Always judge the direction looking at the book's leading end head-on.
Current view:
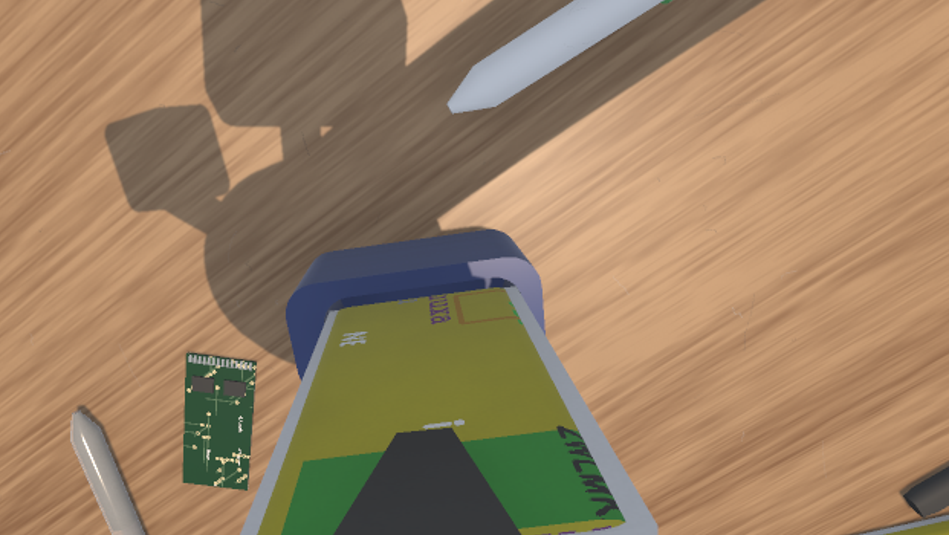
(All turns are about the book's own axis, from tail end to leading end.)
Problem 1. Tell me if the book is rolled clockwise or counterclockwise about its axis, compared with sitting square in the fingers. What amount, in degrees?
clockwise, 2°
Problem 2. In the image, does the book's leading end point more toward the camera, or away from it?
away
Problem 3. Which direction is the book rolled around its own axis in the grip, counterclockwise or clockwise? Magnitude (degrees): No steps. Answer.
clockwise, 2°
